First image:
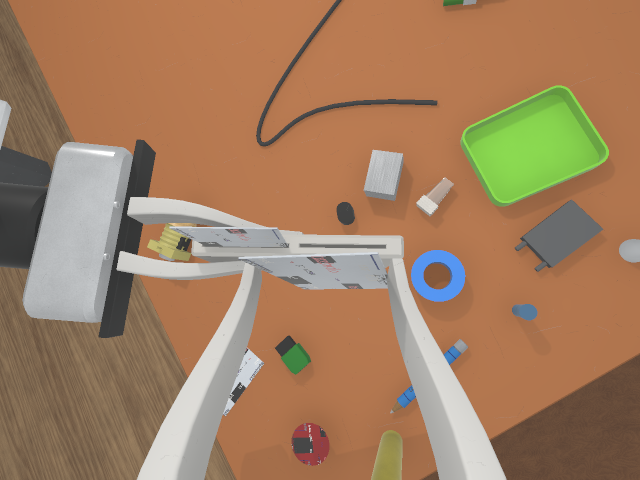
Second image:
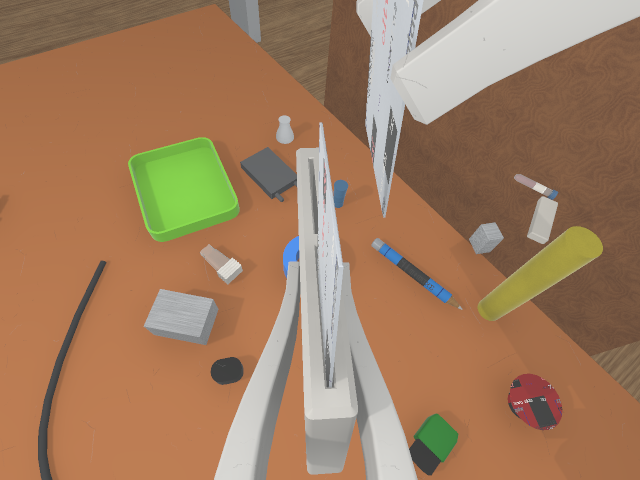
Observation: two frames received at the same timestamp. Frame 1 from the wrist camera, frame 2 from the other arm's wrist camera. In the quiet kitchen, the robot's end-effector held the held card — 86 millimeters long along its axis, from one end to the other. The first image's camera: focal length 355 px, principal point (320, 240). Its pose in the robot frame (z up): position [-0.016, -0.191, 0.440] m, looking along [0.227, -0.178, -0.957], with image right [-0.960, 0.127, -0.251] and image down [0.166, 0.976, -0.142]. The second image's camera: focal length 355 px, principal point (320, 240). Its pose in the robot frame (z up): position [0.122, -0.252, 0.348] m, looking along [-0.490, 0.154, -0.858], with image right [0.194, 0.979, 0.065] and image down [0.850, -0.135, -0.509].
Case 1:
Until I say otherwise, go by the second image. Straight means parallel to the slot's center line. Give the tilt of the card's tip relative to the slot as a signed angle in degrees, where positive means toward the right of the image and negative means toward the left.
+3.1°
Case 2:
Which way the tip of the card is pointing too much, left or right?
It points too much to the right.
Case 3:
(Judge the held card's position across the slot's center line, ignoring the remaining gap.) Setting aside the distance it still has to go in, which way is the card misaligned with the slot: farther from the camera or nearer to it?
Farther
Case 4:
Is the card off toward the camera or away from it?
away
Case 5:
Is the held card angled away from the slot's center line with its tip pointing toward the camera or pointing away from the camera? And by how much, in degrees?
Away, 15.1°
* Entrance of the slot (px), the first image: (342, 246)
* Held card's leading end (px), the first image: (347, 288)
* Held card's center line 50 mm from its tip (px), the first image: (327, 273)
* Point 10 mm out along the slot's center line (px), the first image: (343, 243)
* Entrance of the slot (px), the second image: (314, 190)
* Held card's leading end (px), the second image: (374, 167)
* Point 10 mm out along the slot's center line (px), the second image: (314, 172)
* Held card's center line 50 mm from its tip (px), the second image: (385, 63)
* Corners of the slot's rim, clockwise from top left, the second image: (309, 158), (313, 157), (320, 232), (314, 232)
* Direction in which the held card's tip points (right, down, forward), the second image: [0.06, 0.50, 0.87]
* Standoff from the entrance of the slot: 10.4 mm
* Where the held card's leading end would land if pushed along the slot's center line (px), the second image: (371, 186)
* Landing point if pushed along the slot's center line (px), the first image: (346, 289)
